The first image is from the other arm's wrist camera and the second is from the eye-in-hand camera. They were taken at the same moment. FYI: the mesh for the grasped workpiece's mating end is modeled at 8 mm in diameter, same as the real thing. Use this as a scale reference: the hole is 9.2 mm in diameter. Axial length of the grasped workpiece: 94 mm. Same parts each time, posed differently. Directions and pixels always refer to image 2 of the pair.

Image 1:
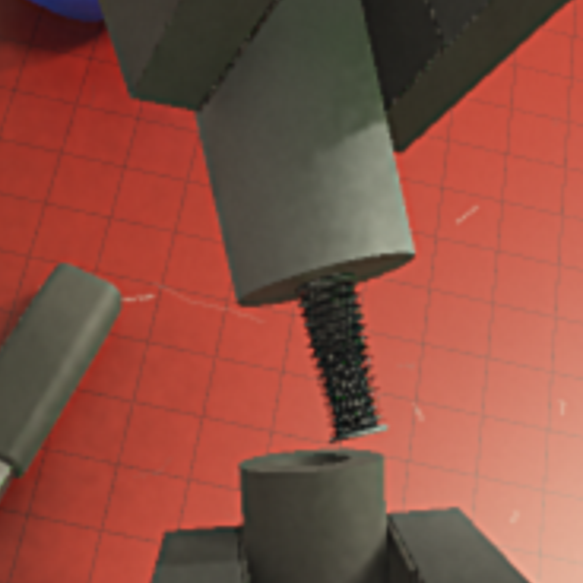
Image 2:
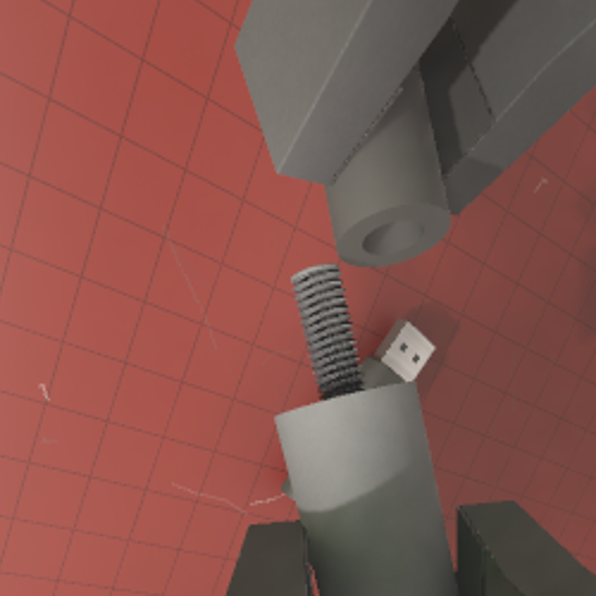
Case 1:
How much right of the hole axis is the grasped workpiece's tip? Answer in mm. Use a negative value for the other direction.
-12.3

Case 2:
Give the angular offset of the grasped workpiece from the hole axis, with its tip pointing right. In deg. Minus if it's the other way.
-1

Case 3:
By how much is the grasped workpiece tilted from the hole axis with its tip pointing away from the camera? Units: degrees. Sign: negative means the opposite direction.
-12

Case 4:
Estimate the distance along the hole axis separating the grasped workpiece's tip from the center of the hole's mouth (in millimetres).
0.9 mm

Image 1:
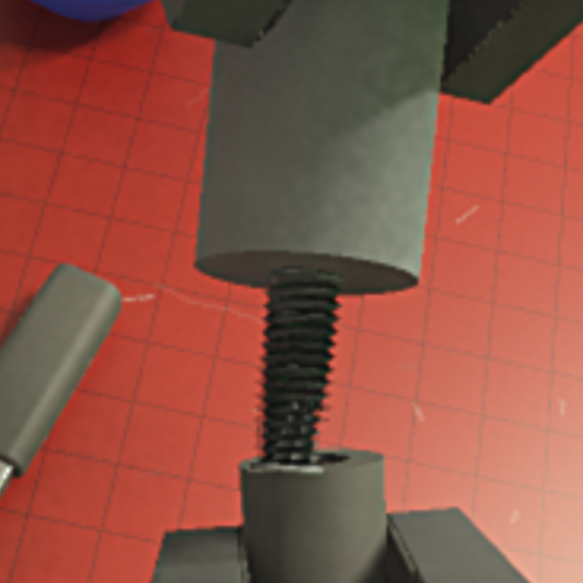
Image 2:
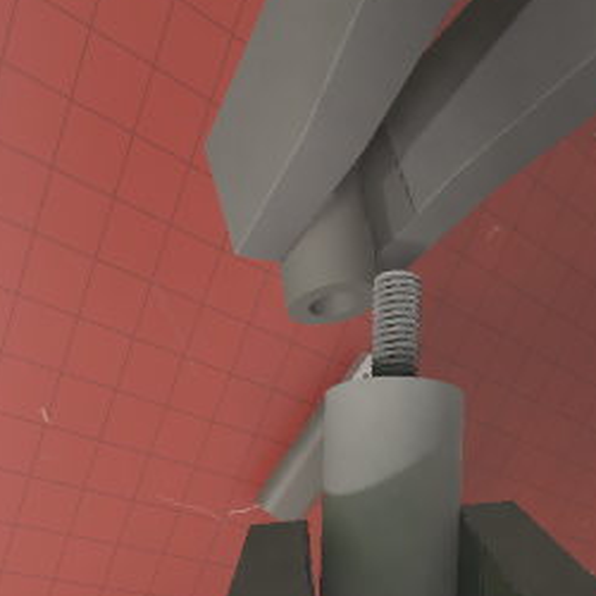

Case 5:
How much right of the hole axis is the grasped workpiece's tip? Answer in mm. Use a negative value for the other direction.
11.3

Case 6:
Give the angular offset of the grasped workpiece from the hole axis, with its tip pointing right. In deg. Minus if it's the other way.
12

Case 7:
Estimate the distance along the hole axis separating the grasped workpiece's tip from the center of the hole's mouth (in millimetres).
0.9 mm

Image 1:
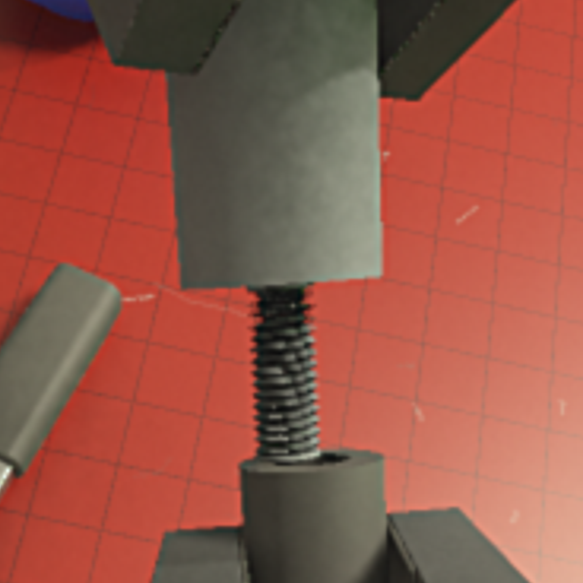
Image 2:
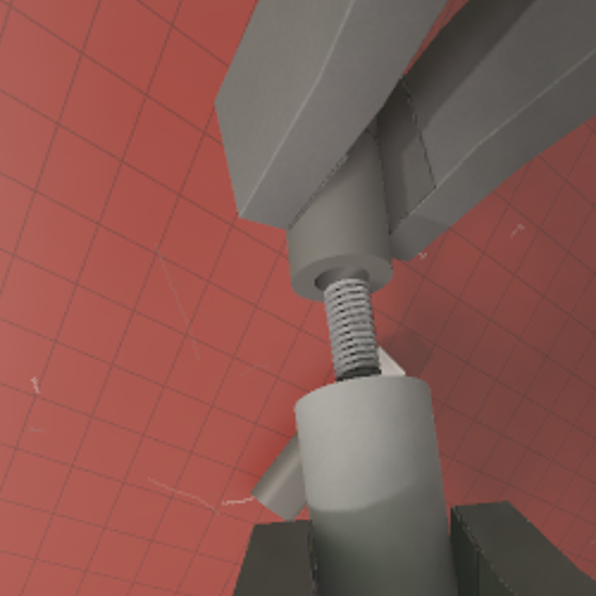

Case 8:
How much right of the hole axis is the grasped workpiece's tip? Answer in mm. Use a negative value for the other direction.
0.6

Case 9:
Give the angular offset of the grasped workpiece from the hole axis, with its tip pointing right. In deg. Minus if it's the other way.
-2

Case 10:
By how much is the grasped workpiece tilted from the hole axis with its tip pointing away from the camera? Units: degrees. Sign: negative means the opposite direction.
2

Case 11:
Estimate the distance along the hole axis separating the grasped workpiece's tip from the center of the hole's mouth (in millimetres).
0.3 mm

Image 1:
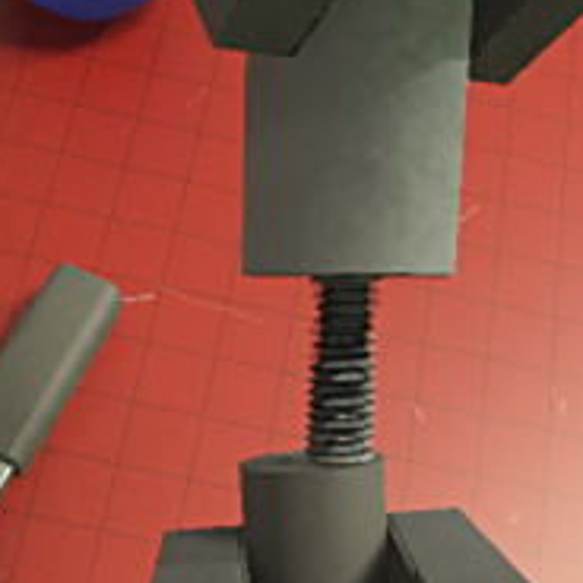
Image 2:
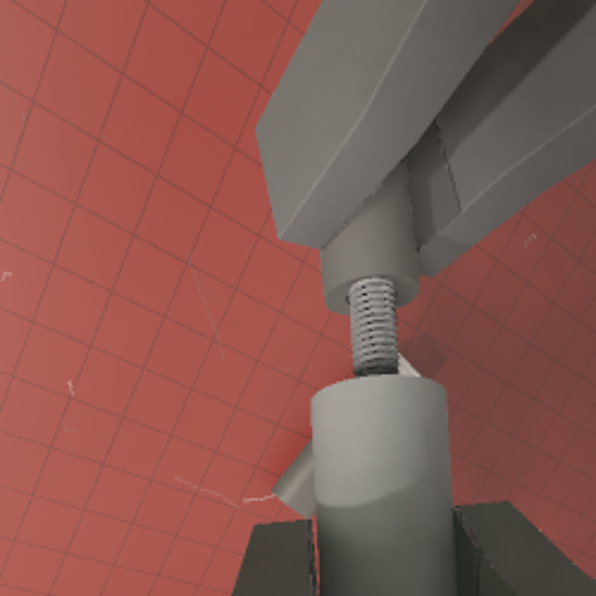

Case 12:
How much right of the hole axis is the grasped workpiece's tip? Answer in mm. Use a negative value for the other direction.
0.2

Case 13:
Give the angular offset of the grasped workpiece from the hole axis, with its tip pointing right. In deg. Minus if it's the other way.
2

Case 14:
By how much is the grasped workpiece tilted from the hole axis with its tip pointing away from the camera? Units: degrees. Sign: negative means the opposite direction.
4

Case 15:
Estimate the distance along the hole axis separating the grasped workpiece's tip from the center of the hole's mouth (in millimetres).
0.4 mm

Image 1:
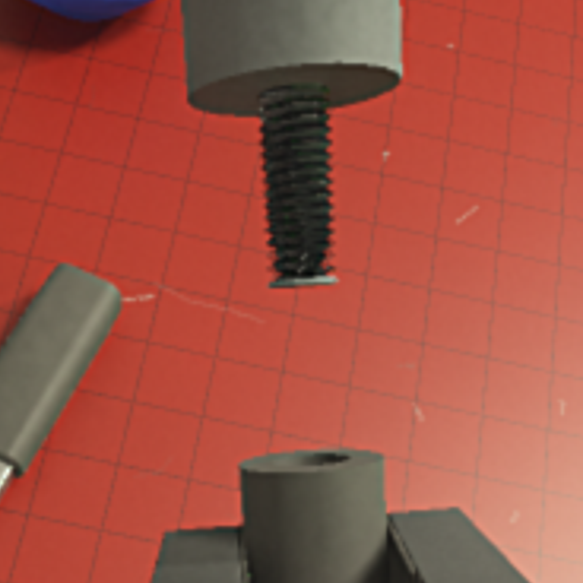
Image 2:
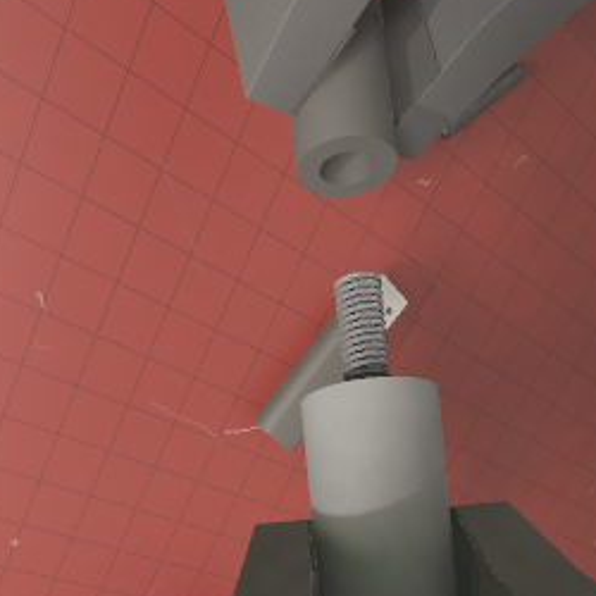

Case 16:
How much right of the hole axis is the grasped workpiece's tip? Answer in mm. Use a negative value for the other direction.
0.0

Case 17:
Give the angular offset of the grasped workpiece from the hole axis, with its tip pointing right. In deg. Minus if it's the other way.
0

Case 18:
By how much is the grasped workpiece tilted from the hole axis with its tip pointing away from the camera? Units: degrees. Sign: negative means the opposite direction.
0

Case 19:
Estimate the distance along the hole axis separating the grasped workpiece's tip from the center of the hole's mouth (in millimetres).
19.4 mm

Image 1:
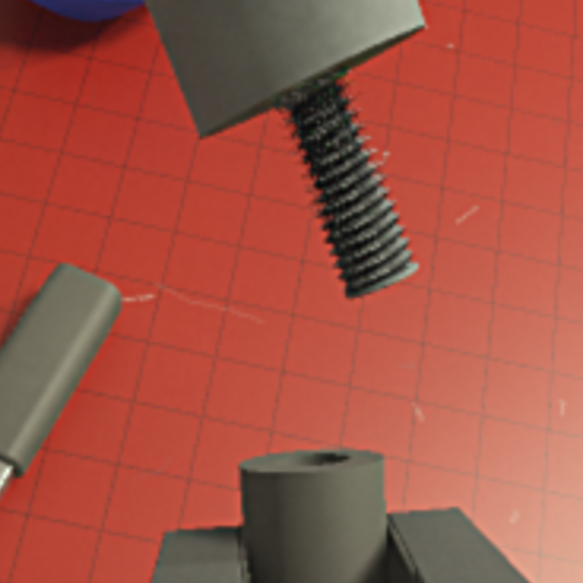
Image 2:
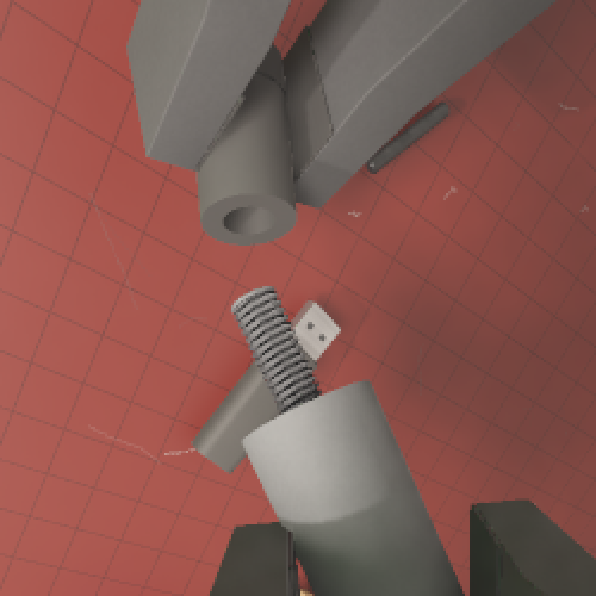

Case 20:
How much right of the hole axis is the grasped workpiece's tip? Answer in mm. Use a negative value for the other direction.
-0.6

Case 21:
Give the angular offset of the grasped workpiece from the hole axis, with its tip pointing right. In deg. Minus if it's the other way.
-20

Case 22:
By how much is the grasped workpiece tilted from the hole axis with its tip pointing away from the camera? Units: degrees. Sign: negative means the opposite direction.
-6

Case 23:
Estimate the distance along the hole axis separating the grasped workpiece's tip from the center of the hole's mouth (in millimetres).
18.8 mm
